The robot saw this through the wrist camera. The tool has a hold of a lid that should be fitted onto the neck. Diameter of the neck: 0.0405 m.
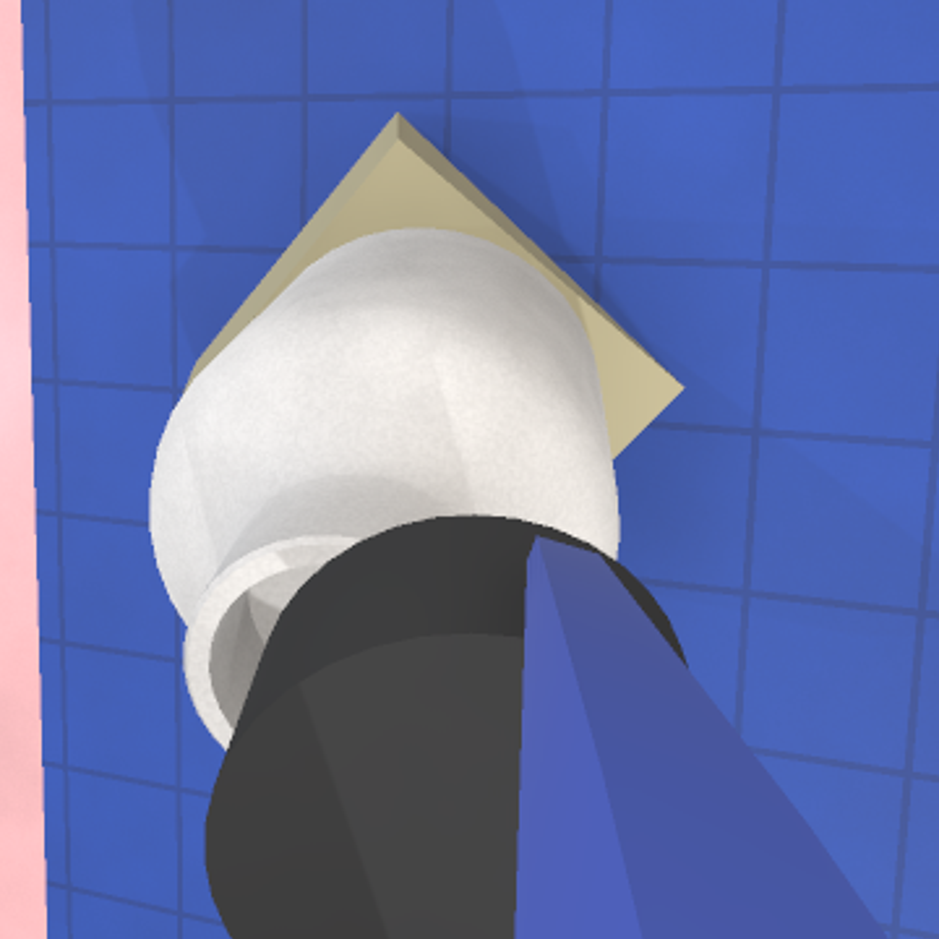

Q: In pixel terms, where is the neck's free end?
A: (334, 677)
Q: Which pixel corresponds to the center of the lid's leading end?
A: (473, 708)
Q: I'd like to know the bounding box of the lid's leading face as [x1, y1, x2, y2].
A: [257, 513, 687, 878]
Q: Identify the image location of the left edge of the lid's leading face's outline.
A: (260, 668)
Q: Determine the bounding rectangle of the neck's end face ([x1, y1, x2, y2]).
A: [187, 544, 482, 797]
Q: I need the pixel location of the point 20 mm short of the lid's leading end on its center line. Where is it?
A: (470, 850)
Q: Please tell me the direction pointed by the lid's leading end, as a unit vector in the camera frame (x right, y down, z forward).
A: [0.00, -0.33, 0.95]
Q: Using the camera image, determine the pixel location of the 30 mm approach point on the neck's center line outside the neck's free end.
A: (278, 849)
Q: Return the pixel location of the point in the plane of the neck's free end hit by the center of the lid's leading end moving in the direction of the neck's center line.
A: (485, 600)
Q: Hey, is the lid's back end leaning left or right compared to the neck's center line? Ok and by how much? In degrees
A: Right, 3°
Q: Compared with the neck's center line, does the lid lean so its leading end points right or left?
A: Left
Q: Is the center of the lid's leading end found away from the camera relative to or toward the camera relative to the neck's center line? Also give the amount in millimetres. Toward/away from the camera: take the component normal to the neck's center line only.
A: Toward, 16 mm
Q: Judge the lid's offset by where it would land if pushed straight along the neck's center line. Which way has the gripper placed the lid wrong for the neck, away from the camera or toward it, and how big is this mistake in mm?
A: Toward the camera, 16 mm.
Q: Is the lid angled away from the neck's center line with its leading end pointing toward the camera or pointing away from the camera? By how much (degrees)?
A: Away, 1°
